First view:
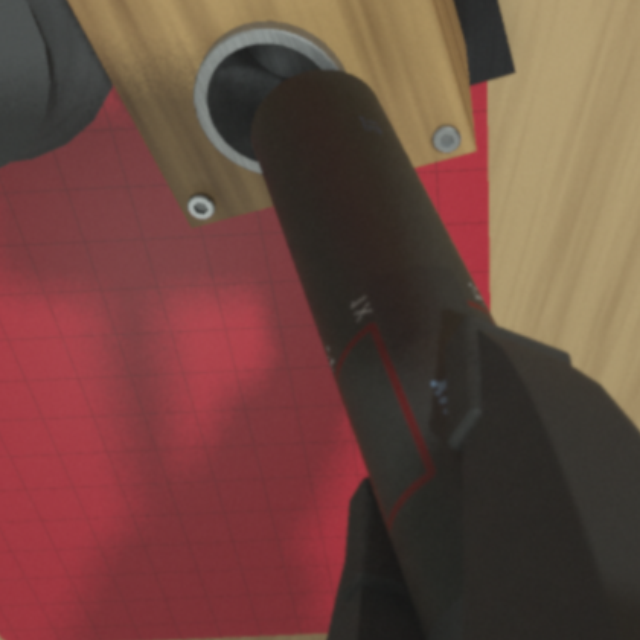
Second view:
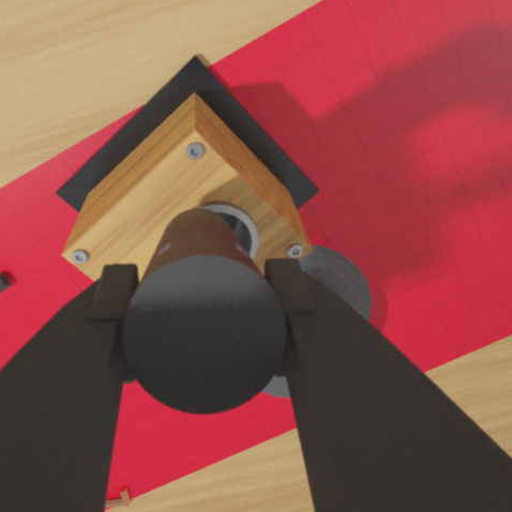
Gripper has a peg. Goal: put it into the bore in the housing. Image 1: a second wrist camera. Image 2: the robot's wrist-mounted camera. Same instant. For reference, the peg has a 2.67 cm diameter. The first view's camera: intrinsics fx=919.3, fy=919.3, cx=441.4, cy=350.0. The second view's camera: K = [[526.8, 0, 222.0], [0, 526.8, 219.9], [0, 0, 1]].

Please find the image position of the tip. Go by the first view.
x=318, y=129

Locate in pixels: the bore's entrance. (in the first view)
x=272, y=107

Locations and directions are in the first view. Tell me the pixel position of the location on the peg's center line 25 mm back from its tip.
x=352, y=208

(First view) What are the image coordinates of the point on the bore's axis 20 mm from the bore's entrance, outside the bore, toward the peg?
x=260, y=151

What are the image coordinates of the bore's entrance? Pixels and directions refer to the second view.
x=217, y=243

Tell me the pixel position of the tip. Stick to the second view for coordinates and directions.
x=198, y=244

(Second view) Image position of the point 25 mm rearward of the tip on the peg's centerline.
x=199, y=255

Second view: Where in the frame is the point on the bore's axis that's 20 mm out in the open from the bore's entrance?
x=219, y=269

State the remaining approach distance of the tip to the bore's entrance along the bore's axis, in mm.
16.6 mm

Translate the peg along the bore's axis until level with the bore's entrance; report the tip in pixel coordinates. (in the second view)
x=197, y=224

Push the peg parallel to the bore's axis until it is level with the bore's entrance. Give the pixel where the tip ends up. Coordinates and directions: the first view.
x=324, y=94

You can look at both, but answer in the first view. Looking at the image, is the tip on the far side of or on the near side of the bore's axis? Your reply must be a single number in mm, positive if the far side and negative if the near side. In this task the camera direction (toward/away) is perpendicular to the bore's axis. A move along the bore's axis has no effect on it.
-6.2

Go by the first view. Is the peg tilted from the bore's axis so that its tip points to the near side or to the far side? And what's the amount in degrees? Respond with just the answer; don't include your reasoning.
3.7 degrees to the near side

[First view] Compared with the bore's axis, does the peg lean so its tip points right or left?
left

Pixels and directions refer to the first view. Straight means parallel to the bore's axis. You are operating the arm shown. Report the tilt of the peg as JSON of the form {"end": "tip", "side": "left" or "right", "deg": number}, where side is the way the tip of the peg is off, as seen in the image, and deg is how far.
{"end": "tip", "side": "left", "deg": 20.4}

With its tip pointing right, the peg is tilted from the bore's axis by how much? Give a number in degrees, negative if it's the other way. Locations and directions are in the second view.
-1.2

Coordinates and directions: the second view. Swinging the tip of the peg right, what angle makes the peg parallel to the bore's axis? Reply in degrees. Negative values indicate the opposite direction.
1.2

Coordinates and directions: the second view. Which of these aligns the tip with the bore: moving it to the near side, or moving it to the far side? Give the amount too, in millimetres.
9.1 mm to the far side

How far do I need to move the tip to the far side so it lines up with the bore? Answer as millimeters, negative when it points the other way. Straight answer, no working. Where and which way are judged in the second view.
9.1
